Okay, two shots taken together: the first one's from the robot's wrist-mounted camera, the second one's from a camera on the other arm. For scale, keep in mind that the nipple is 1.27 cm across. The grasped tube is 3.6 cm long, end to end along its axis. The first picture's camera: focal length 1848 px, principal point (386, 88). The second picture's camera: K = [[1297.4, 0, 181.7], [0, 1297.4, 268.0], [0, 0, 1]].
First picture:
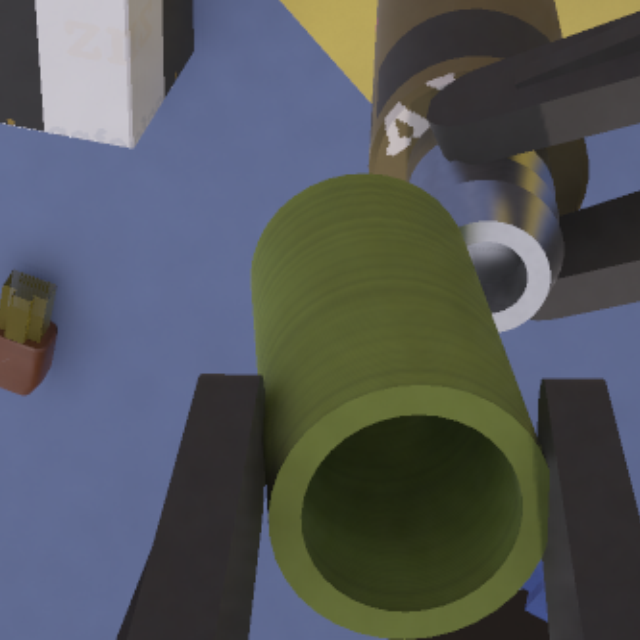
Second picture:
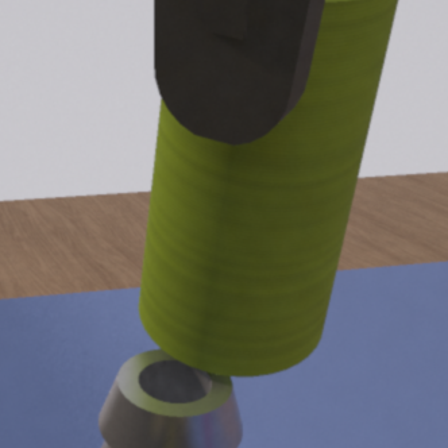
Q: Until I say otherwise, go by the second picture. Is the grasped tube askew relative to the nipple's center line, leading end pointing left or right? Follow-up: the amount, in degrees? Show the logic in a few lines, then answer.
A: Leading end at (230, 315)
10 mm back along its center line: (245, 227)
If it were straight, that would be at (242, 218)
The difference has a component of 3.9 px right
At about 11.59 px/mm, that's 3.9 / 11.59 = 0.3 mm
Its tail end leans asin(0.3 / 10) = 2° that way, so its leading end points left
=> 2° left

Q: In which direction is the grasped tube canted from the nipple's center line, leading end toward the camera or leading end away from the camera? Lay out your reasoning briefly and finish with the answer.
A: Leading end at (230, 315)
10 mm back along its center line: (245, 227)
If it were straight, that would be at (242, 218)
The difference has a component of 7.2 px toward the camera
At about 5.51 px/mm, that's 7.2 / 5.51 = 1.3 mm
Its tail end leans asin(1.3 / 10) = 7° that way, so its leading end points away from the camera
=> away

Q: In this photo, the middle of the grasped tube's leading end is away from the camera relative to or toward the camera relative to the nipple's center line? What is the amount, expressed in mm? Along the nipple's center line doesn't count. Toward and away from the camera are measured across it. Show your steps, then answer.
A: The second picture: leading end at (230, 315), nipple at (175, 381)
The first picture: leading end at (360, 274), nipple at (487, 278)
Let g be the gap along the axis, d the offset away from the second picture's camera, and s the offset to the right in the second picture
s ≈ 4.2 mm
In the second picture it looks 6.4 mm out along the axis: 0.81 g + 0.58 d - 0.01 s = 6.4
In the first picture it looks -9.7 mm across the axis (right is positive): -0.97 d - 0.24 s = -9.7
Solving: g = 1.5 mm, d = 9.0 mm
=> 9.0 mm away

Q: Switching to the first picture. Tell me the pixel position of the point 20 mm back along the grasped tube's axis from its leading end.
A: (386, 393)

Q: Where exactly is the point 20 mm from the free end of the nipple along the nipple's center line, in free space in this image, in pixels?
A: (498, 415)

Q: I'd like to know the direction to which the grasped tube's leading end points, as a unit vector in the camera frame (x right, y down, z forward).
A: [-0.10, -0.30, 0.95]

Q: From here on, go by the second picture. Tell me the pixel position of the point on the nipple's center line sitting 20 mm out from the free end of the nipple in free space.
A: (195, 172)

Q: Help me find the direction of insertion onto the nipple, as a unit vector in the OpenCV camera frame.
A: [-0.08, 0.86, 0.51]

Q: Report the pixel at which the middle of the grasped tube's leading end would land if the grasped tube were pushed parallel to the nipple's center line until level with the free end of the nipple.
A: (229, 329)

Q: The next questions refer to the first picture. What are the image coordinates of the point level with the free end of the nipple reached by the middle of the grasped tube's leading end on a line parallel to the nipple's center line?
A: (360, 265)

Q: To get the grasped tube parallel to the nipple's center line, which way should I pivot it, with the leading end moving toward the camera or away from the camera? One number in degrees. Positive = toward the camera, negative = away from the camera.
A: 4
